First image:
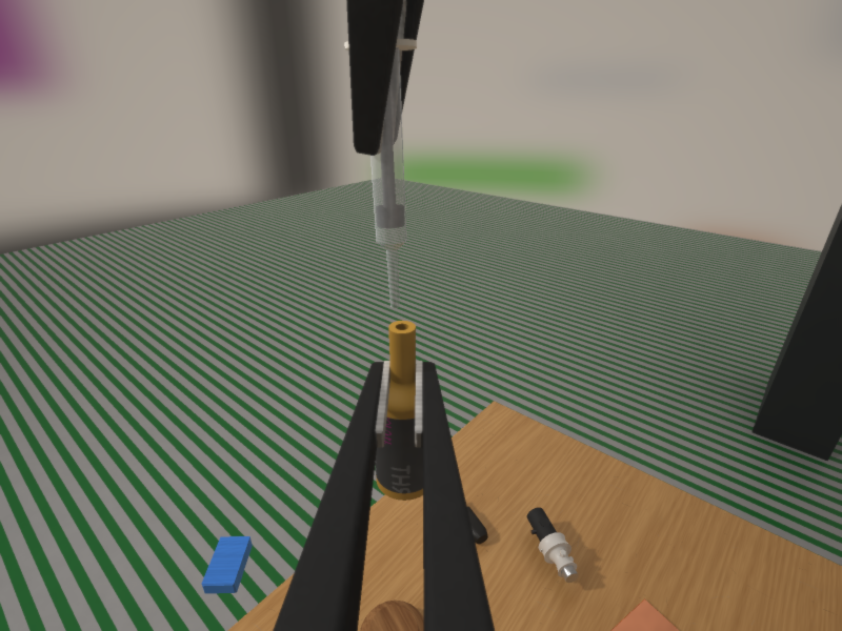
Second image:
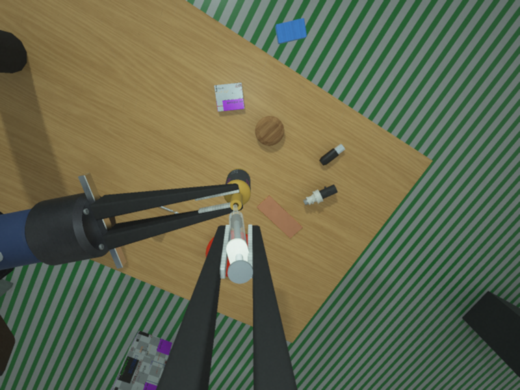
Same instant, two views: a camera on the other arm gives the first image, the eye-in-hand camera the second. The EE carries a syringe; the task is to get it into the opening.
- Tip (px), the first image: [395, 306]
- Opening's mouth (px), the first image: [402, 326]
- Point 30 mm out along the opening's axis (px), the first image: [400, 245]
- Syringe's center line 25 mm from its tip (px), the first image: [391, 235]
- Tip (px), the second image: [235, 206]
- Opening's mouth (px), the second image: [235, 205]
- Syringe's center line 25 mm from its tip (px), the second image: [236, 218]
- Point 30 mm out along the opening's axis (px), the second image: [234, 220]
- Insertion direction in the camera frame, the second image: [-0.04, -0.34, 0.94]
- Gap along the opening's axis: 8 mm
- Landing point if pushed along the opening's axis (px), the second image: [235, 202]
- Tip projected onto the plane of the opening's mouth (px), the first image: [395, 326]
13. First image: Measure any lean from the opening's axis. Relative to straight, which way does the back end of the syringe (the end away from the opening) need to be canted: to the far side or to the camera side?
Camera side
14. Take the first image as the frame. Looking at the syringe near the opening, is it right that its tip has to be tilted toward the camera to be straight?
No
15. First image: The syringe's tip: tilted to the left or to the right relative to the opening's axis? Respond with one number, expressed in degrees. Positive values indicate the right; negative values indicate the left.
1
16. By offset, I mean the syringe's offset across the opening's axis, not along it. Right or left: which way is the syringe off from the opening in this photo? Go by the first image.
It's off to the left.
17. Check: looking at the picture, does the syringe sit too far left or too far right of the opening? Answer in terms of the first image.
Too far left
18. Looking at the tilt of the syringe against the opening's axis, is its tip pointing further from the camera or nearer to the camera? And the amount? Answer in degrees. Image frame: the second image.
3° further
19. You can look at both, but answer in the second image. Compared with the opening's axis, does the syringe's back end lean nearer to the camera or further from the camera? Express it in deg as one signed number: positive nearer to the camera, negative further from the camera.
3
